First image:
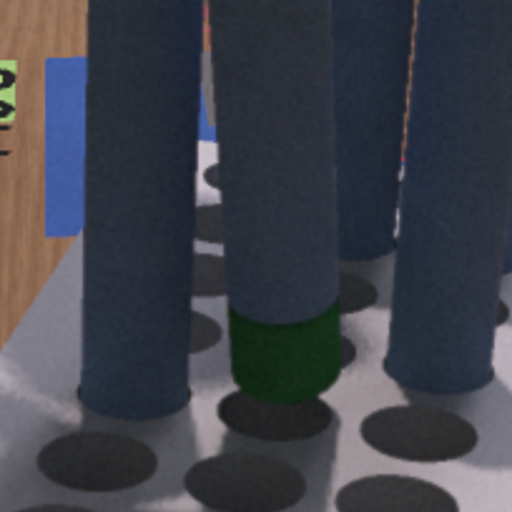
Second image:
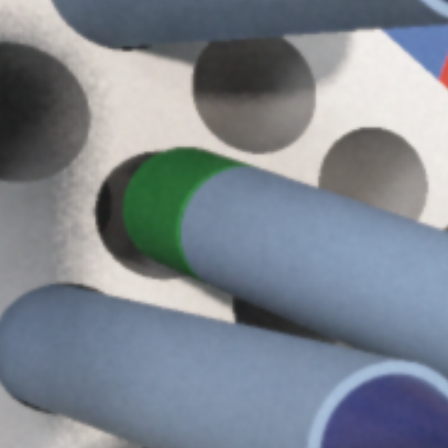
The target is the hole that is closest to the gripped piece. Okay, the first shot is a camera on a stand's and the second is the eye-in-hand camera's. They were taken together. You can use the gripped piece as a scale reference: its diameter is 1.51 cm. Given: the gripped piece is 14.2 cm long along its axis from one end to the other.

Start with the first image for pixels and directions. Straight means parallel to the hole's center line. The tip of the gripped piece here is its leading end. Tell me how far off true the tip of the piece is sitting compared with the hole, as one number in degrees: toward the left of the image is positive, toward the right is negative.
-5°

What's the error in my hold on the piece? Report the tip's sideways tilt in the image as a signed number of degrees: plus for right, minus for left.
5°

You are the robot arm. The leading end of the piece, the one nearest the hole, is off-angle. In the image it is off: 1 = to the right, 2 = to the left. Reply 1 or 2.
1

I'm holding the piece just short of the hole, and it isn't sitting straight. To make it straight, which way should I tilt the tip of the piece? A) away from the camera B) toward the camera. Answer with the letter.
B

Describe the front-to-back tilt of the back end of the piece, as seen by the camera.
Leaning toward the camera

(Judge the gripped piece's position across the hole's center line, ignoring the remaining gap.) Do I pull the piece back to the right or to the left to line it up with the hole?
left

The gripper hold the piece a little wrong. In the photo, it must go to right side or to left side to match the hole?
Left side

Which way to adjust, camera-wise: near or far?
Near.

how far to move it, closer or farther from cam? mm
closer, 0.7 mm

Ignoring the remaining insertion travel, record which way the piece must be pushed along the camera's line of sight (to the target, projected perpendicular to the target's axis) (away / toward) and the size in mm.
Toward, 0.7 mm
